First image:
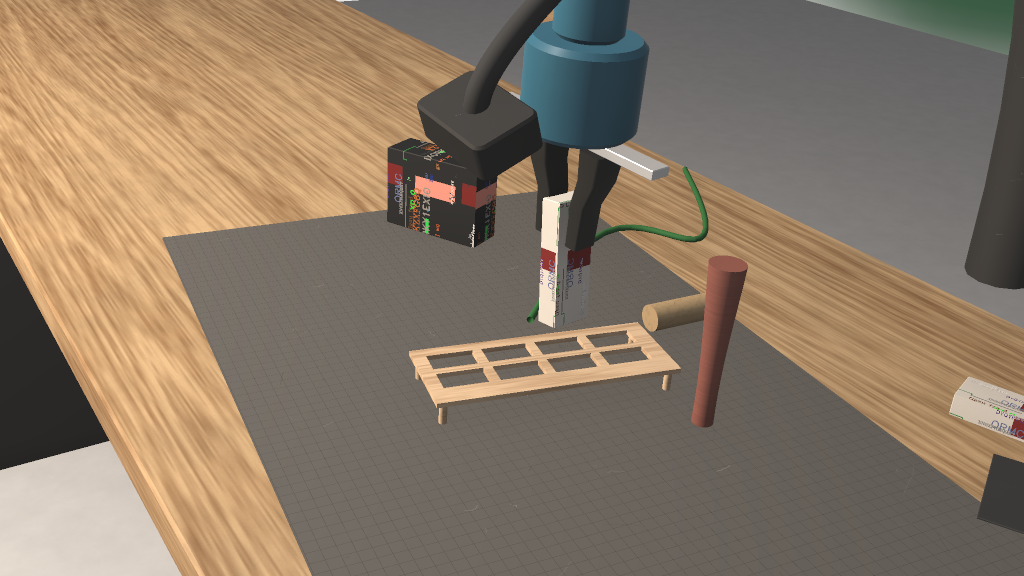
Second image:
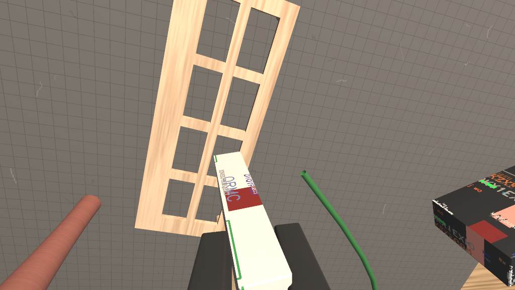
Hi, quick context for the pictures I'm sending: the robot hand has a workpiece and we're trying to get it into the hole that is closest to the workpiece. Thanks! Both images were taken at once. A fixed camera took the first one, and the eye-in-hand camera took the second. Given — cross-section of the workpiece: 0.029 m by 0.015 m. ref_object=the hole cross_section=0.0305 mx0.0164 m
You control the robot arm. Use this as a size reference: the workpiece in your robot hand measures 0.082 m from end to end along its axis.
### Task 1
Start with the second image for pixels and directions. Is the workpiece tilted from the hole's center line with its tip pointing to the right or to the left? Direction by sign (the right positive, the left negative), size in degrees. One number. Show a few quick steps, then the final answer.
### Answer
Tip at (229, 175)
50 mm back along its center line: (246, 237)
If it were straight, that would be at (235, 236)
The difference has a component of 11.2 px to the right
At about 2.49 px/mm, that's 11.2 / 2.49 = 4.5 mm
Its rear end leans asin(4.5 / 50) = 5° that way, so its tip points to the left
Answer: -5
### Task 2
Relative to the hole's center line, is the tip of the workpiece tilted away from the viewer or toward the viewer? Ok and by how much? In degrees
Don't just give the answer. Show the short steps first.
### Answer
If it were straight, the workpiece would be seen about 29° from end-on
It's seen about 31° from end-on
Its rear end leans 31 - 29 = 2° away from the viewer, so its tip points toward the viewer
Answer: toward, 2°
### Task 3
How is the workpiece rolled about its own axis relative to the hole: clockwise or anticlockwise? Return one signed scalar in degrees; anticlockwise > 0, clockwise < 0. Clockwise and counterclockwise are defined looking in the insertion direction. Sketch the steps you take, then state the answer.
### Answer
Across its tip, its midline runs from (217, 177) to (241, 173)
Matched to the hole, that would run from (217, 173) to (241, 177)
So it's rolled about 21° anticlockwise
Answer: 21
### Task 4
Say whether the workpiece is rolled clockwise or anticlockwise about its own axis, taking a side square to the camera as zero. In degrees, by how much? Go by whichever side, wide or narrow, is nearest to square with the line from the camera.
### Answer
clockwise, 7°
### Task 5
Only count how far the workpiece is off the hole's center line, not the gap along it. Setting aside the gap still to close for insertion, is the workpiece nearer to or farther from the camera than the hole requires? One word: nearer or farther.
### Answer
farther
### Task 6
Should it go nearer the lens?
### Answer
Yes
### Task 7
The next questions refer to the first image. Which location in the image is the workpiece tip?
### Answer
(562, 319)
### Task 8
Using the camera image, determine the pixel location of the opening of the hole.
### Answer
(560, 345)
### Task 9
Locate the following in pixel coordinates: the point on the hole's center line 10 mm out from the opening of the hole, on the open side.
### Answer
(561, 331)
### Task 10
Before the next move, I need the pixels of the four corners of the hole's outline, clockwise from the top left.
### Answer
(533, 342), (577, 336), (587, 348), (543, 354)
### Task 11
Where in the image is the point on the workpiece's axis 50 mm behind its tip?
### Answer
(566, 245)
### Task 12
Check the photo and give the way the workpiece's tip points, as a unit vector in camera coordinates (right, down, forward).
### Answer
[-0.02, 0.93, 0.37]
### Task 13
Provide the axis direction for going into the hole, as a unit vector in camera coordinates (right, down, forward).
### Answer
[-0.06, 0.89, 0.45]
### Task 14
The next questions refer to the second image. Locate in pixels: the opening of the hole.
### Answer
(224, 159)
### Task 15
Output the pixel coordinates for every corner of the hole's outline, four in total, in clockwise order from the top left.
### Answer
(217, 134), (243, 140), (230, 182), (205, 177)
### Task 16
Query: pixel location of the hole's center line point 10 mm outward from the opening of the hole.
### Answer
(224, 166)
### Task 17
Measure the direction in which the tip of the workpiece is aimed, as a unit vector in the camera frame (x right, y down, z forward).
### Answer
[-0.23, -0.40, 0.89]
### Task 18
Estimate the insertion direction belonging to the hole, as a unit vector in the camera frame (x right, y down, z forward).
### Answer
[-0.14, -0.38, 0.91]
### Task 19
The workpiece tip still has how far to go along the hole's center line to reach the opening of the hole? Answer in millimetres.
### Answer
17.1 mm
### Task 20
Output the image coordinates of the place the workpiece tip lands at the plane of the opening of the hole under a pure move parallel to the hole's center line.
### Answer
(228, 162)
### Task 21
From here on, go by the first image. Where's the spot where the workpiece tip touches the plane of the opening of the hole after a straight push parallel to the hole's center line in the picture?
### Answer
(560, 342)
